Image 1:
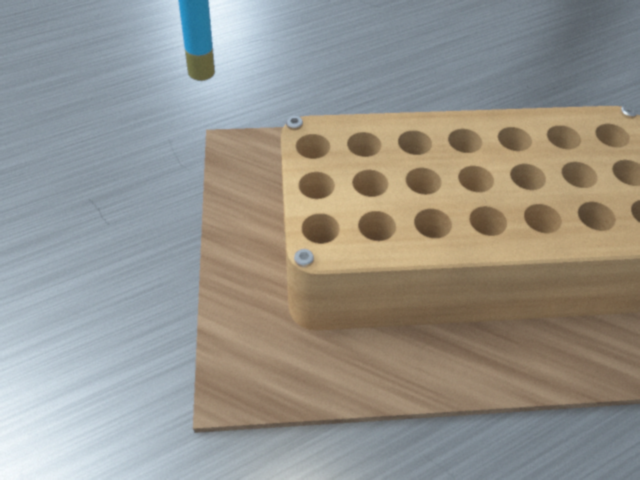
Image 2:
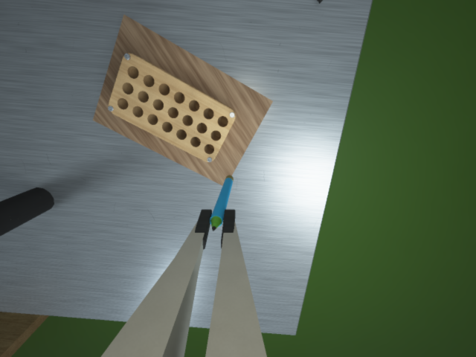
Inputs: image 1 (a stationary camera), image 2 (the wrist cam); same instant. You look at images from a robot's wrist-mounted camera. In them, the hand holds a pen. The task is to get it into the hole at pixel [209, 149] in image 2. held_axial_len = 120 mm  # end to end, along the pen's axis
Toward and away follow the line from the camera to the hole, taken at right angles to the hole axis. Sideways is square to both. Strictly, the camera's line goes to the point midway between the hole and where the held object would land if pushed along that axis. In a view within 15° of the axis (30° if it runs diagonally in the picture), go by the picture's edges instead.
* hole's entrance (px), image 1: (313, 146)
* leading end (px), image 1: (201, 74)
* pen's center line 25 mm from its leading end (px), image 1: (195, 13)
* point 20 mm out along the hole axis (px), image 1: (313, 105)
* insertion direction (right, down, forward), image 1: [-0.03, 0.59, 0.81]
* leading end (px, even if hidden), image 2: (229, 178)
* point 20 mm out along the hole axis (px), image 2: (206, 152)
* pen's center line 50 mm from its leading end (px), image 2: (224, 193)
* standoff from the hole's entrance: 2.25 cm
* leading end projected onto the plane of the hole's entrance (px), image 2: (230, 173)
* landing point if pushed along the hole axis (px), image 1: (209, 121)

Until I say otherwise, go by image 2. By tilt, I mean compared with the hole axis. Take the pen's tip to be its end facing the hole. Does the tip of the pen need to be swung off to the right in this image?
No.

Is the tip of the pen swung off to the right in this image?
Yes.

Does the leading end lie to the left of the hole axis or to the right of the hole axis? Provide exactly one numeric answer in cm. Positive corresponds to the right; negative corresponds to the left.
3.76

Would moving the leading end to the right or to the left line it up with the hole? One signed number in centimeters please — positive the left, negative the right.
3.76

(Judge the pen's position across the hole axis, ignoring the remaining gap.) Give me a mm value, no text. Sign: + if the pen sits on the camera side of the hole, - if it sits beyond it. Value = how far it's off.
-18.1

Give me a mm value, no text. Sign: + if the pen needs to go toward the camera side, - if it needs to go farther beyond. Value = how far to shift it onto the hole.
18.1

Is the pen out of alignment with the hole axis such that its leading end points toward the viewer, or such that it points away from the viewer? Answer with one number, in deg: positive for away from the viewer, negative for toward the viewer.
1.2

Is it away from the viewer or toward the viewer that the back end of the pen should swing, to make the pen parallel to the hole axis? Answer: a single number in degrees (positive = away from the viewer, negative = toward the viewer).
1.2

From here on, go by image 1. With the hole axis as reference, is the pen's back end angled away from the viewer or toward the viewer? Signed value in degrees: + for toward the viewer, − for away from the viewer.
1.1

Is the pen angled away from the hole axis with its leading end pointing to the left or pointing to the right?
left

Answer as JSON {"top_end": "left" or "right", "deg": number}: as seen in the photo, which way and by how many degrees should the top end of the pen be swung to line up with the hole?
{"top_end": "left", "deg": 2.3}
